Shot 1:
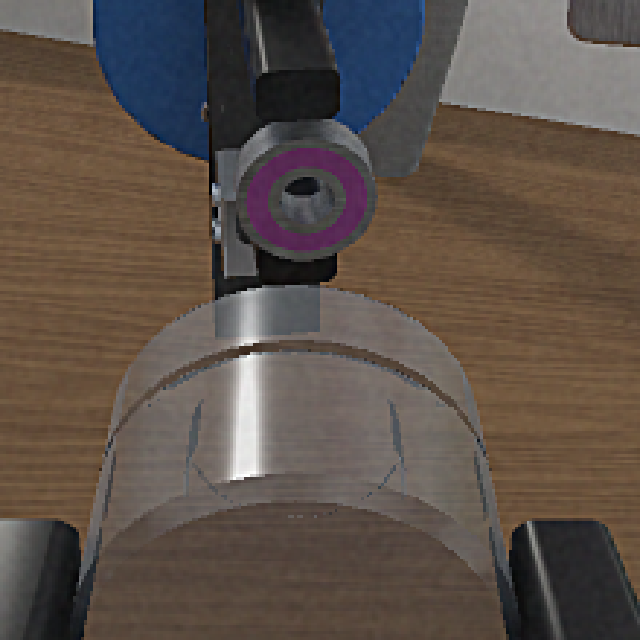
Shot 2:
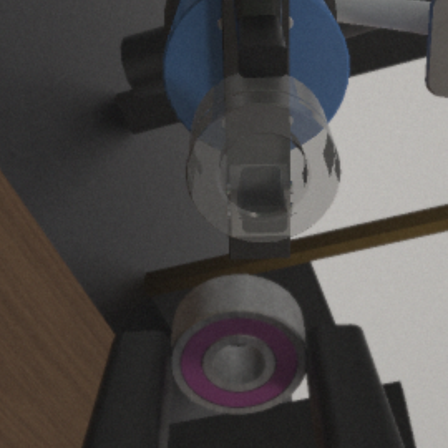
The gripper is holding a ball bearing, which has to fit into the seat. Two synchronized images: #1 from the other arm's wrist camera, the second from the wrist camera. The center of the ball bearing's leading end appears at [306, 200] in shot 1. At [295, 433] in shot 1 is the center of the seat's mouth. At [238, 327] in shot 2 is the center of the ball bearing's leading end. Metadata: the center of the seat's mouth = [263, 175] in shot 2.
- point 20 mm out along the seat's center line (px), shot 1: [295, 303]
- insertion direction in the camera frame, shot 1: [0.00, 0.40, -0.92]
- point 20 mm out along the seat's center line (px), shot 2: [268, 224]
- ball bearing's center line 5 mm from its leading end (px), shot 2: [238, 353]
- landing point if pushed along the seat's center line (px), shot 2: [236, 169]
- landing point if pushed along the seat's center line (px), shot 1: [311, 481]
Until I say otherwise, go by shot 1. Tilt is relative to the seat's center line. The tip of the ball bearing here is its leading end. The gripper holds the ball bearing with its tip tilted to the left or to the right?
The tip is tilted to the right.
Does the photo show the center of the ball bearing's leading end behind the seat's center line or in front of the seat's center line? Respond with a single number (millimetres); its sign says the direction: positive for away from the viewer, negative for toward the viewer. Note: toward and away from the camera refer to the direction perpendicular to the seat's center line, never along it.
+6.1
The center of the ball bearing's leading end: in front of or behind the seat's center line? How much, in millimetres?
6.1 mm behind
